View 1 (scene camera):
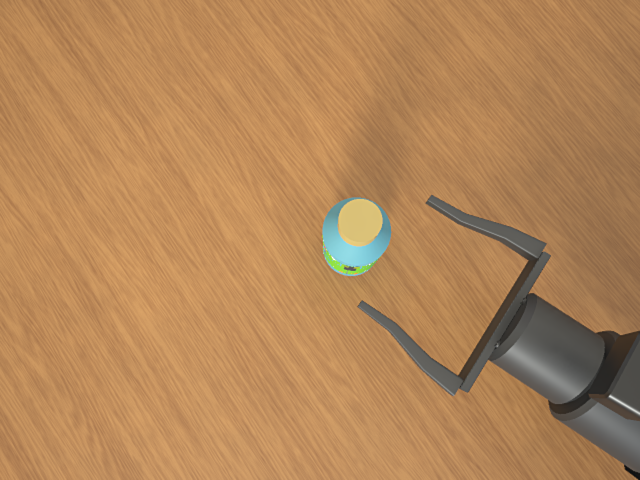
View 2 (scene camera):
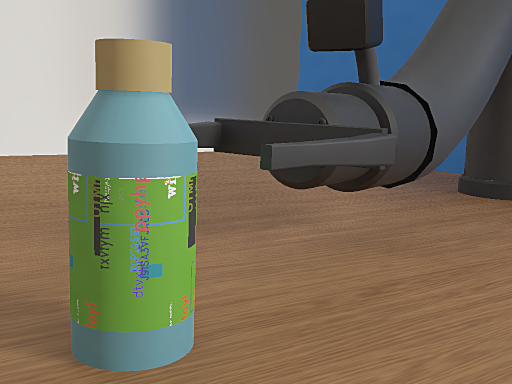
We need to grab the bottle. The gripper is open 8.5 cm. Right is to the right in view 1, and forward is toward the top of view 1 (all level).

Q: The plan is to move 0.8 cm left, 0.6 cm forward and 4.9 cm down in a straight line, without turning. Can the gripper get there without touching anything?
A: No
